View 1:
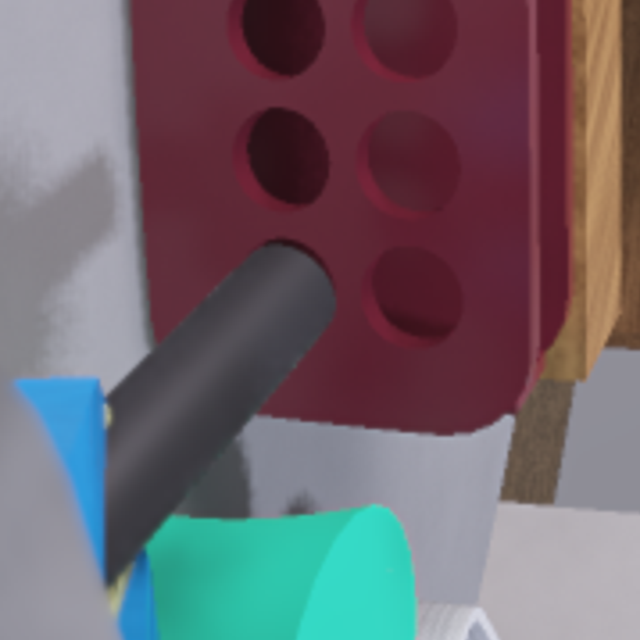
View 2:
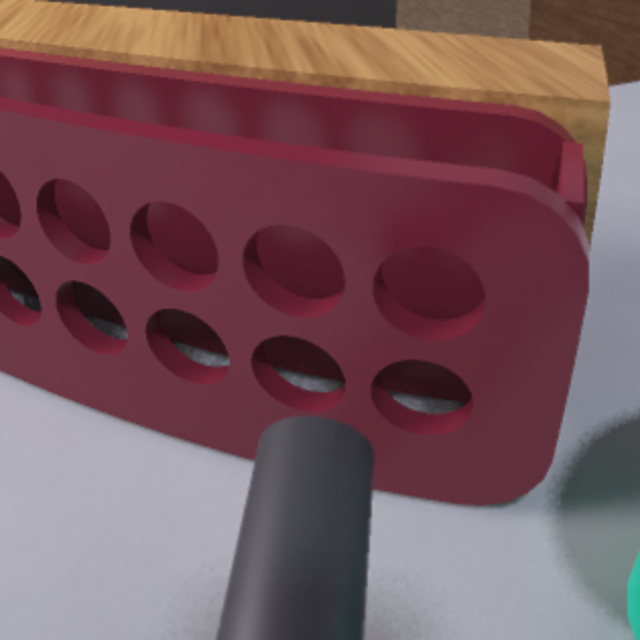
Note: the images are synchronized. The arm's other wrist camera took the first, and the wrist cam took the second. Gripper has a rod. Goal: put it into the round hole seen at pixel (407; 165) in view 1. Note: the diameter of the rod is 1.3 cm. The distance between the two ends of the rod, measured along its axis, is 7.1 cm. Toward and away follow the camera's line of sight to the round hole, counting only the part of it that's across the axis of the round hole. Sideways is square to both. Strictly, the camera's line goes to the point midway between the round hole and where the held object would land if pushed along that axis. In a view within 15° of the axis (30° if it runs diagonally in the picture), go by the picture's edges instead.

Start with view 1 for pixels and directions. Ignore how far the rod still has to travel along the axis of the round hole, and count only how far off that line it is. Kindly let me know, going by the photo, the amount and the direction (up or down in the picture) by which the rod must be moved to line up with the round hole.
Up, 11.6 mm
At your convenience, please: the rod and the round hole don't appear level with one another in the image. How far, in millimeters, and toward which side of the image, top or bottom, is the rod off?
Toward the bottom, 11.6 mm
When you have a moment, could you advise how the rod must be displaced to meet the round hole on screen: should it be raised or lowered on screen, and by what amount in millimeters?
Raised, 11.6 mm
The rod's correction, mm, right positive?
7.7 mm
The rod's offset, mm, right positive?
-7.7 mm
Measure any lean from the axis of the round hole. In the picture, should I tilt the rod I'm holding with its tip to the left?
Yes
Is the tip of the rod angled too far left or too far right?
Too far right
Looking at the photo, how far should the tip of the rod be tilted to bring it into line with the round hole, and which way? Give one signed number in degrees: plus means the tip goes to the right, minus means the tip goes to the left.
-4°
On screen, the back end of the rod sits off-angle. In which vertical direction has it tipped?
Down
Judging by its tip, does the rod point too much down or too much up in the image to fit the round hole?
up
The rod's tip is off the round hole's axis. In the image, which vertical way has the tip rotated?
Up
